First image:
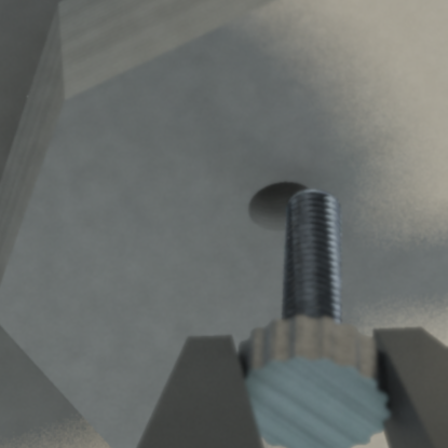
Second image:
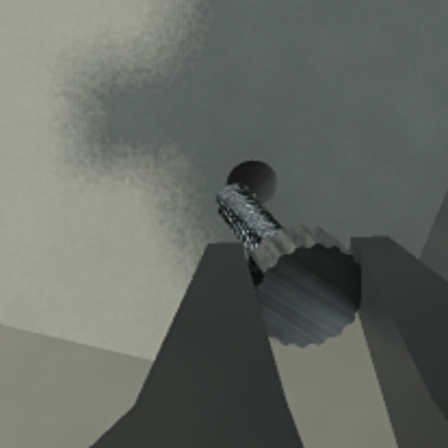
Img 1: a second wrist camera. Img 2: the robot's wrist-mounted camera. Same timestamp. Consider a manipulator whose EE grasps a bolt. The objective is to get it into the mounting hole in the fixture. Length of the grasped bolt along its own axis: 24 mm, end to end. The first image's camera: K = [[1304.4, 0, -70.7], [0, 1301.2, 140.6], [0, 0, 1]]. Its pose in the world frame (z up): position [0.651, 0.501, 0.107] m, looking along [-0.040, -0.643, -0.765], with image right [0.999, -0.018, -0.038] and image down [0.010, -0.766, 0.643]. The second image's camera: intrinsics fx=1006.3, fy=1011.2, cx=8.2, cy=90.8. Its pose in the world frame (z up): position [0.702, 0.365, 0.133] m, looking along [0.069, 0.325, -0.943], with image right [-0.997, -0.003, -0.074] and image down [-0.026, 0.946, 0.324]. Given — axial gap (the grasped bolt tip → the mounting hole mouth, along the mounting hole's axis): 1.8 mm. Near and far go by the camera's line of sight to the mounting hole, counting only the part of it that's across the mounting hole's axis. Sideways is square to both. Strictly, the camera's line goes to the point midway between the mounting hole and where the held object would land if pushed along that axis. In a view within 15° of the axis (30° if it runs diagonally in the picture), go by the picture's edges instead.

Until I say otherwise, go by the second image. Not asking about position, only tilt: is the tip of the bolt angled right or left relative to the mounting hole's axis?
Left

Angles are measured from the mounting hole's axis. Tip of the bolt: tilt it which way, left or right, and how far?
11° to the right

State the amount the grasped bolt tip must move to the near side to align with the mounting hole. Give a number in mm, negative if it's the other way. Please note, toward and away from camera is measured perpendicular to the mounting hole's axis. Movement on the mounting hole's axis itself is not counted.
0.6

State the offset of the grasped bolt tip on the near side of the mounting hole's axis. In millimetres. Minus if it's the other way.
-0.6
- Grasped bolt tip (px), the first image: (313, 207)
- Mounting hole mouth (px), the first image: (282, 206)
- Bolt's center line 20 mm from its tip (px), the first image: (310, 372)
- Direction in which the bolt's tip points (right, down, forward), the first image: [0.23, -0.64, 0.74]
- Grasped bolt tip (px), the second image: (234, 200)
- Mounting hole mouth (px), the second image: (251, 183)
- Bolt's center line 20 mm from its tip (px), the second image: (296, 279)
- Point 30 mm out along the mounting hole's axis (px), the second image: (299, 310)
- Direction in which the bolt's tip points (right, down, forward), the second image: [-0.12, -0.31, 0.94]
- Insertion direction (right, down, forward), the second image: [0.07, -0.32, 0.94]
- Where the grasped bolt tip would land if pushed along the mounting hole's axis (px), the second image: (232, 194)
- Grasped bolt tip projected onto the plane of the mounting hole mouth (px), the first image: (310, 194)

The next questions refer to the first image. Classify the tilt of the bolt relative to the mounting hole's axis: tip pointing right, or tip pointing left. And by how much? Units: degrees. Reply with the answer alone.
Right, 11°
